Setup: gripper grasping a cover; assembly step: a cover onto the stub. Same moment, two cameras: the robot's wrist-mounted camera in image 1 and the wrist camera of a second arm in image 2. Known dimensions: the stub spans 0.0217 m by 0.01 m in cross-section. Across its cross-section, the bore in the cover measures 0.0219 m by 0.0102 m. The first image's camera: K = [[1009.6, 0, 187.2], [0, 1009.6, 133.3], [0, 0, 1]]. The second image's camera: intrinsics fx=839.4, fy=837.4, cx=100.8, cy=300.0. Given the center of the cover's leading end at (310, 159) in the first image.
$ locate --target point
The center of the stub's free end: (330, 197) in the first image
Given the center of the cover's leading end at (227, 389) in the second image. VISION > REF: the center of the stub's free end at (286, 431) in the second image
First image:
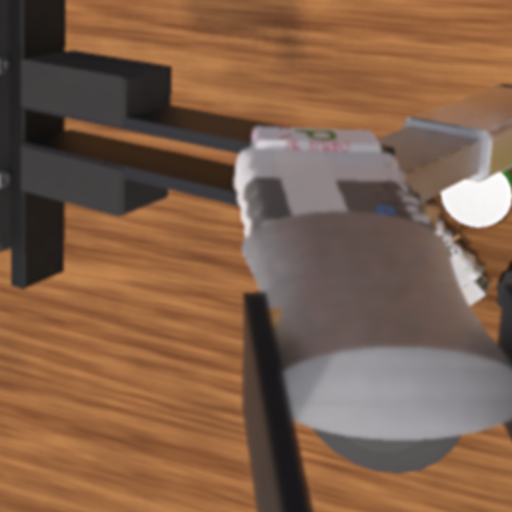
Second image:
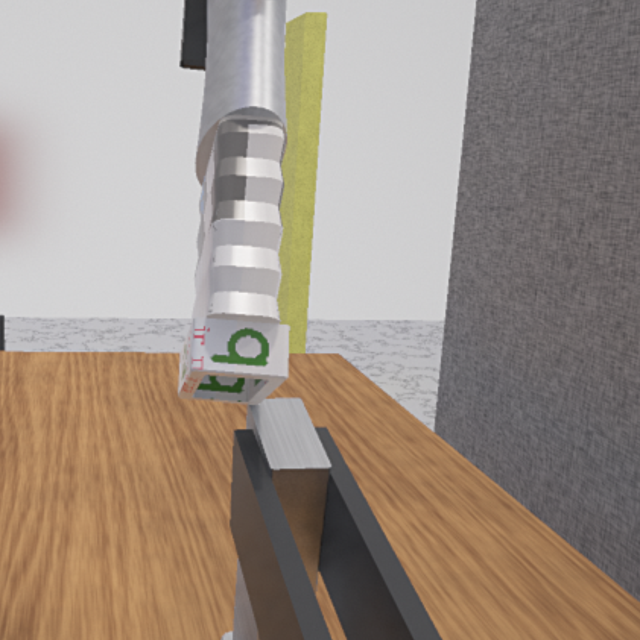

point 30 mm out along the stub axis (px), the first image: (256, 229)
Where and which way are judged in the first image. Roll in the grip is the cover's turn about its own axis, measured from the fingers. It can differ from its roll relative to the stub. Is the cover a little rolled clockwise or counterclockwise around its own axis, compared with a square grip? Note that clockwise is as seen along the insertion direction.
clockwise
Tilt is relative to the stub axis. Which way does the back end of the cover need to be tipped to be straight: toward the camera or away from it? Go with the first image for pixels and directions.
The back end needs to be tipped away from the camera.
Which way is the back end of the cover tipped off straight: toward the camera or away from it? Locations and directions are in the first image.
The back end is tipped toward the camera.
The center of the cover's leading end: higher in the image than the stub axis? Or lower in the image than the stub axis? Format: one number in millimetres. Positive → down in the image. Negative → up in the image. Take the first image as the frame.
-10
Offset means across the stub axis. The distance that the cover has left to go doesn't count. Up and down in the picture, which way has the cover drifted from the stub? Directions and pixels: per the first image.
Up
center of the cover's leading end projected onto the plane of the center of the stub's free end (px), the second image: (225, 435)
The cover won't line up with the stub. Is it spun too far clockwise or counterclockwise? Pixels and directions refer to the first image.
It's spun 3° too far clockwise.
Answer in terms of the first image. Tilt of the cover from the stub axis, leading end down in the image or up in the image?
up
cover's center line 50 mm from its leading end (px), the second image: (240, 125)
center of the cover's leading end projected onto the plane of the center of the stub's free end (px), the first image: (331, 152)
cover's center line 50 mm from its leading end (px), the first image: (352, 268)
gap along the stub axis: 9 mm
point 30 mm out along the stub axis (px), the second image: (300, 273)
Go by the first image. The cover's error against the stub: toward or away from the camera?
Toward
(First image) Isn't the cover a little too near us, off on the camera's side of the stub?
Yes
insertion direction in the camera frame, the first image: [0.62, -0.17, 0.76]
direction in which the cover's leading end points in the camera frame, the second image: [-0.09, 0.96, -0.28]
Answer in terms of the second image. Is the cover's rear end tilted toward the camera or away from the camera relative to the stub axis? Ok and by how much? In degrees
away, 41°
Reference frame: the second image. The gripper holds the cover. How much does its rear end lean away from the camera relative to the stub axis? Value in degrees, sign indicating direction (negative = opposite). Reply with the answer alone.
41
